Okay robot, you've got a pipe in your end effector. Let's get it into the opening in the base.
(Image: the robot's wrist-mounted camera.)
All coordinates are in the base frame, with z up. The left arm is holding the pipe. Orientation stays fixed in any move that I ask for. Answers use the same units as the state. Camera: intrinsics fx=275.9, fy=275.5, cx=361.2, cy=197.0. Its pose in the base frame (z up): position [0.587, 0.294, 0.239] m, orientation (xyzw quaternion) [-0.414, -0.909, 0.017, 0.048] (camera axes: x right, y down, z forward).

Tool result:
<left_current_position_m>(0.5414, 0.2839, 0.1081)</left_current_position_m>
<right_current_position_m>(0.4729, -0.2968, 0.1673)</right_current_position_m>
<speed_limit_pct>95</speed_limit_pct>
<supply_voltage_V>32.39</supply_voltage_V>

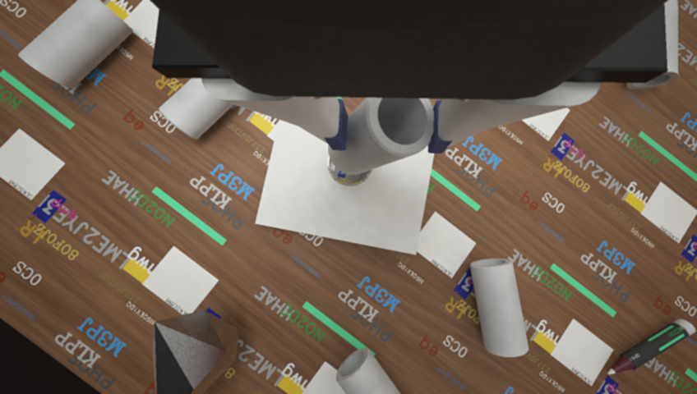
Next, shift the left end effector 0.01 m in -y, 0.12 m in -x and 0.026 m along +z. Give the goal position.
(0.4214, 0.2739, 0.1341)
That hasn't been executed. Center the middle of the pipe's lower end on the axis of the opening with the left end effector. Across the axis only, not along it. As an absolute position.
(0.5410, 0.2836, 0.1081)
